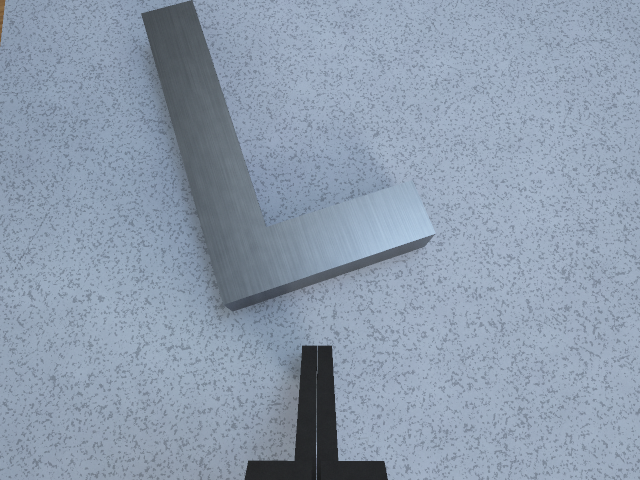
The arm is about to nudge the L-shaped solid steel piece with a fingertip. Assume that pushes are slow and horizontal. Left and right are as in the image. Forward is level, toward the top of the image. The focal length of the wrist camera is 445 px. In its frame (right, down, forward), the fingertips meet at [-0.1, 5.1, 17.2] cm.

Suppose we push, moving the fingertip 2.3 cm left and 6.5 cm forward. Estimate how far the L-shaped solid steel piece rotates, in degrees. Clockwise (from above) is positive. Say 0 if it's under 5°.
0

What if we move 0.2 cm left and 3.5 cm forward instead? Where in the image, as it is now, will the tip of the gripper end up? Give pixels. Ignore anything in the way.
[312, 281]

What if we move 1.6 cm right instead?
[358, 370]
